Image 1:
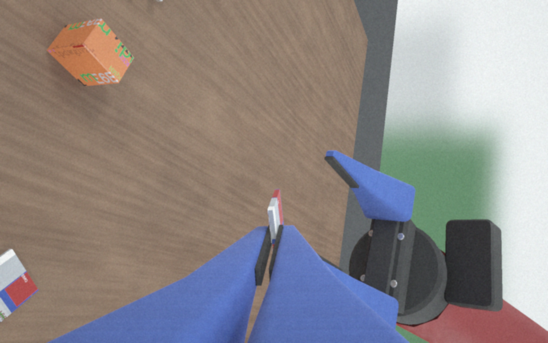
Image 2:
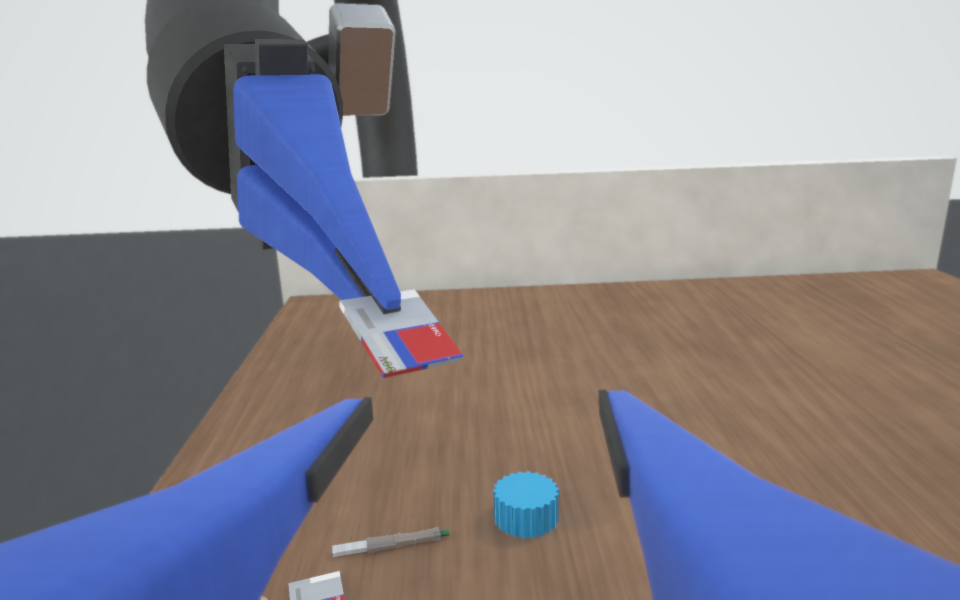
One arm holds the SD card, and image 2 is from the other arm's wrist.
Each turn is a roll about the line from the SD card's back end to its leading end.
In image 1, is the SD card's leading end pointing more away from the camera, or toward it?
Away

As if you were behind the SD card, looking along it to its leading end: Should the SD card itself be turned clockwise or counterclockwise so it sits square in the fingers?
Clockwise
